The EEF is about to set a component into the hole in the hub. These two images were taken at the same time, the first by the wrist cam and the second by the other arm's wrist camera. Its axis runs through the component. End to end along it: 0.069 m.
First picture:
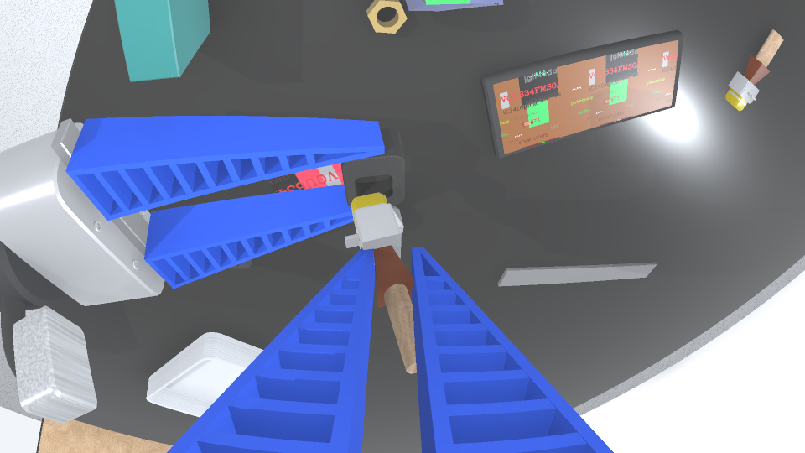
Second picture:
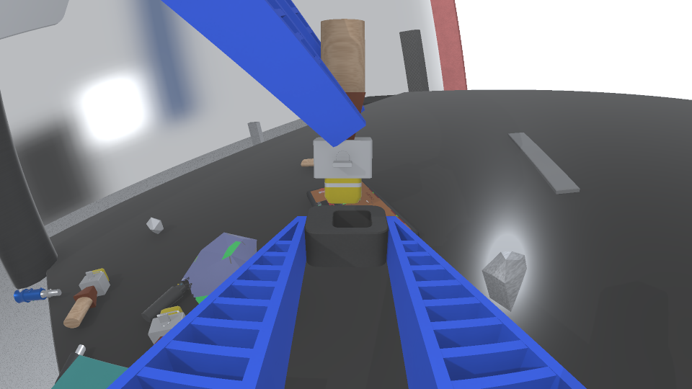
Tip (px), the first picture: (367,203)
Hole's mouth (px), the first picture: (374,188)
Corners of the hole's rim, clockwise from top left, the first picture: (354,178), (392,174), (392,197), (357,201)
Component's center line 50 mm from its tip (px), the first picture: (402,315)
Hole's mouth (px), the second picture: (352,218)
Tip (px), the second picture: (343,199)
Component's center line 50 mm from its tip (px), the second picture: (342,70)
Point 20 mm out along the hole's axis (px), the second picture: (352,173)
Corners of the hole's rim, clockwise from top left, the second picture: (333,210), (369,210), (372,227), (332,227)
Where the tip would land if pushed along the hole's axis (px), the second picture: (343,222)
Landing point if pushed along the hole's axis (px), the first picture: (365,184)
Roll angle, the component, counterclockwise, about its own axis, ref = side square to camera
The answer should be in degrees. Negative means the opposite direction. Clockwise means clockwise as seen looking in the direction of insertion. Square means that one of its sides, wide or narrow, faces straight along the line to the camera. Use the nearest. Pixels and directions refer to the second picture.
-1.6
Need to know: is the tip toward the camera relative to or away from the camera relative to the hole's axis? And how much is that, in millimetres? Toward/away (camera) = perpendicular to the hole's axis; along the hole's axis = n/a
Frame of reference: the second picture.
Toward, 3.5 mm
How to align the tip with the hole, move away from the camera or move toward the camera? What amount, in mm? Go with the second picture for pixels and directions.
Away, 3.5 mm
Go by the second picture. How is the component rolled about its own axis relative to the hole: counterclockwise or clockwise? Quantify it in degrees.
Clockwise, 1.0°
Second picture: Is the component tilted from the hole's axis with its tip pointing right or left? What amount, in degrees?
Right, 0.2°
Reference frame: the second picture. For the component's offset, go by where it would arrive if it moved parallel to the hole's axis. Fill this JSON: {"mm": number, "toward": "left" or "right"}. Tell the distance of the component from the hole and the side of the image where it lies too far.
{"mm": 3.5, "toward": "left"}
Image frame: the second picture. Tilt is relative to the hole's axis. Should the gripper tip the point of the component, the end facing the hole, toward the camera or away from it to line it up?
Away from it
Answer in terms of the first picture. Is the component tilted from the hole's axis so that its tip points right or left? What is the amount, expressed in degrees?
Left, 8.9°
